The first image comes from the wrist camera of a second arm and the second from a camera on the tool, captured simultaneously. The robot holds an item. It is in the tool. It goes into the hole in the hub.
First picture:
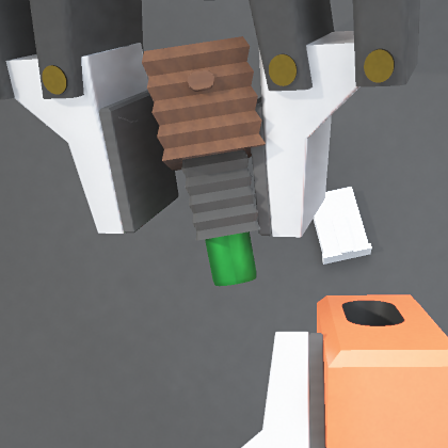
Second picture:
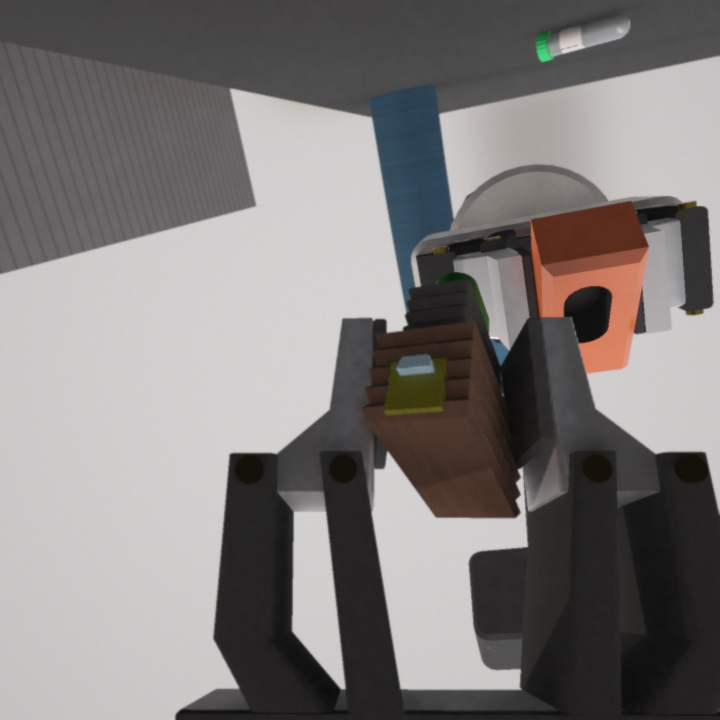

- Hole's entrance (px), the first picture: (371, 312)
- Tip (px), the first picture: (234, 278)
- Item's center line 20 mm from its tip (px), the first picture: (215, 179)
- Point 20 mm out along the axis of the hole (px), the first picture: (375, 200)
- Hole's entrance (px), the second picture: (586, 316)
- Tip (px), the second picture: (463, 302)
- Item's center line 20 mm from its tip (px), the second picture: (456, 379)
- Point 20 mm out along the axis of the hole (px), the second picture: (607, 389)
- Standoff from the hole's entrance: 3.5 mm
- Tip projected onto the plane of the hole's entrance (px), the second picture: (461, 289)
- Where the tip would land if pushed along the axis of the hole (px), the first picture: (235, 295)
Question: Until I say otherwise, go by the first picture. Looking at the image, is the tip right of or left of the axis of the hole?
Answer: Left
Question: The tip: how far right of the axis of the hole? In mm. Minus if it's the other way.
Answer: -27.0
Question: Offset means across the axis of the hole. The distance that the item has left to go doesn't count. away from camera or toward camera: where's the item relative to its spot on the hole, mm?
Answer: away from camera, 15.9 mm
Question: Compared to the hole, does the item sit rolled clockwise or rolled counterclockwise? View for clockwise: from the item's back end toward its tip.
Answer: Counterclockwise
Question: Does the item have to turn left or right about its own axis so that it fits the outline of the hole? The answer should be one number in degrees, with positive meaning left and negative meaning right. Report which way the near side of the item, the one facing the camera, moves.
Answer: +8
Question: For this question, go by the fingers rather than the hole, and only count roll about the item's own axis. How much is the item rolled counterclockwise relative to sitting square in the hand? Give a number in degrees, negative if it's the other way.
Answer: +22
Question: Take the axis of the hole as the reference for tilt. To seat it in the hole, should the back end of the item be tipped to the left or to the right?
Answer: right
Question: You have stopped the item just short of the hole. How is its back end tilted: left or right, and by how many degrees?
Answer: Left, 9°
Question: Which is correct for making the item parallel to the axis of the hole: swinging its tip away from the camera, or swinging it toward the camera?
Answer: Away
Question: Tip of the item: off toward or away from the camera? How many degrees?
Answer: Toward, 2°
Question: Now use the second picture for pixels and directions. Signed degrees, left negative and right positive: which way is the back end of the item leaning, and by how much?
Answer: -9°
